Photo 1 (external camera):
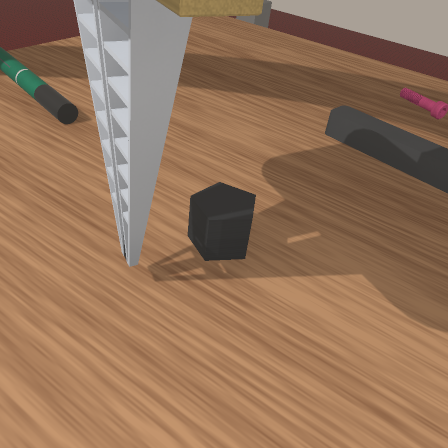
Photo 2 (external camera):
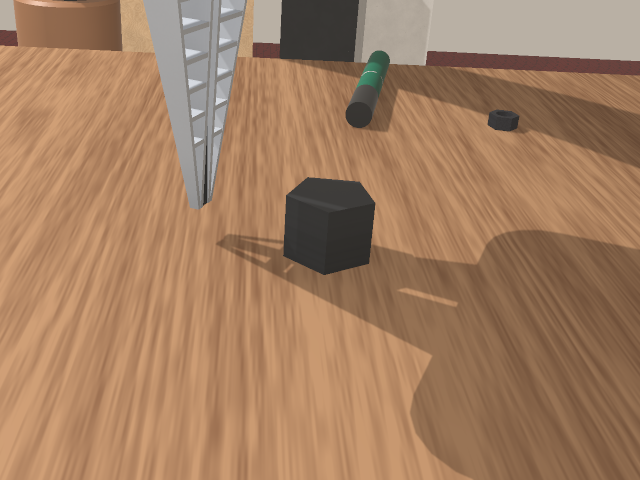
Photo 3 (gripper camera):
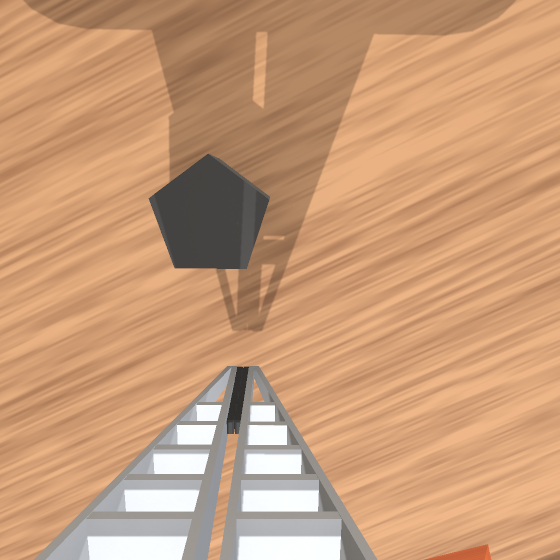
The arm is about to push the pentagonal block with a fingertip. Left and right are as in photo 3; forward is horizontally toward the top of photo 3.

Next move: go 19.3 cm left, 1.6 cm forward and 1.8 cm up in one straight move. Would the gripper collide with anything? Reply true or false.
false
